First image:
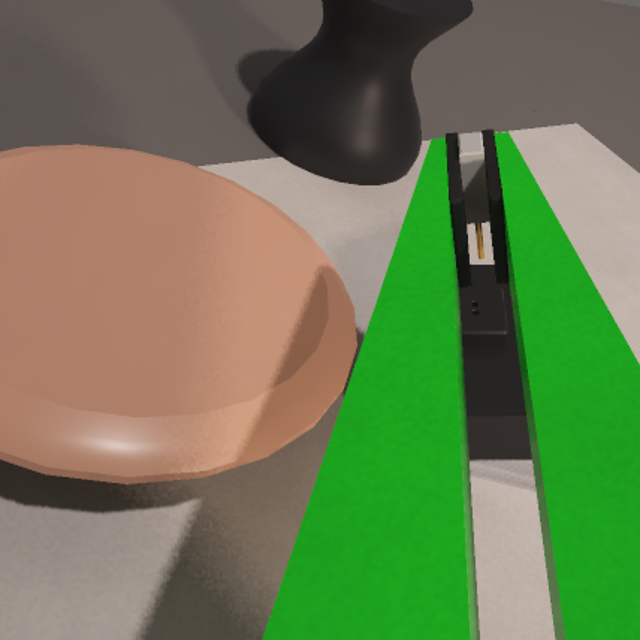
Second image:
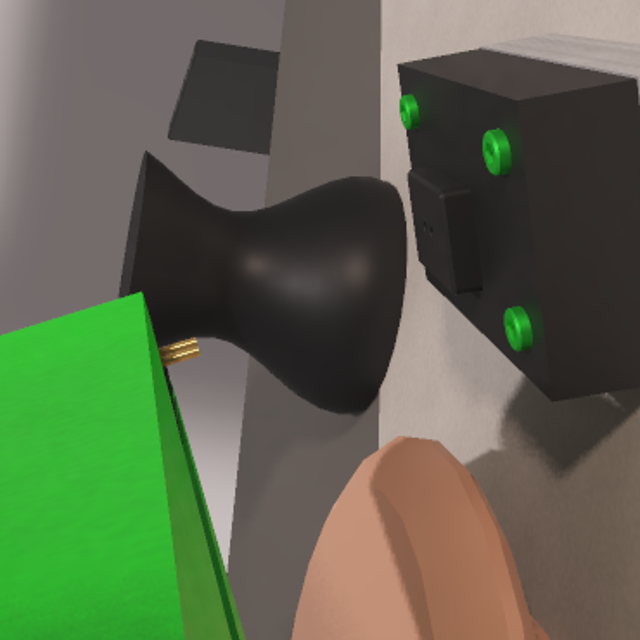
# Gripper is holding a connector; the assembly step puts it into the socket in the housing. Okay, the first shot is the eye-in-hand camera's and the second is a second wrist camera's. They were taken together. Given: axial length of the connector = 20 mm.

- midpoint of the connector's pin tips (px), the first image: (481, 252)
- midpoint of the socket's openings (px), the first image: (475, 307)
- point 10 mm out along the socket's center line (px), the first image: (477, 265)
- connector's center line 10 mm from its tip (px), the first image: (476, 199)
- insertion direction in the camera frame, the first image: [-0.05, 0.86, 0.50]
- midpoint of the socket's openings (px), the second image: (428, 230)
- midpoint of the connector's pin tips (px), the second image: (197, 346)
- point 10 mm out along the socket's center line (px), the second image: (340, 245)
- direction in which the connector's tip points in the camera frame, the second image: [0.95, -0.30, -0.06]
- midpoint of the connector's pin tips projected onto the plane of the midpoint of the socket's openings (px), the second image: (492, 295)
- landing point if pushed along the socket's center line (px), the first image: (473, 388)
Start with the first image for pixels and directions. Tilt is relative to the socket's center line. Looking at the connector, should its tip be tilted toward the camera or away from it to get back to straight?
toward
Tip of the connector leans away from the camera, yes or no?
Yes
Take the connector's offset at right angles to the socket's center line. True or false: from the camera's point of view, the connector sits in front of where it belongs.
True
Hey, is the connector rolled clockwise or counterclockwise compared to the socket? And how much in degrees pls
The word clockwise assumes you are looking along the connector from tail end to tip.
Hard to tell from this view: probably between 22° clockwise and 8° counterclockwise. I'd look again from closer, or from another side.
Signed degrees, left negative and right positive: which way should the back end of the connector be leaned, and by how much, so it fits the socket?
+7°
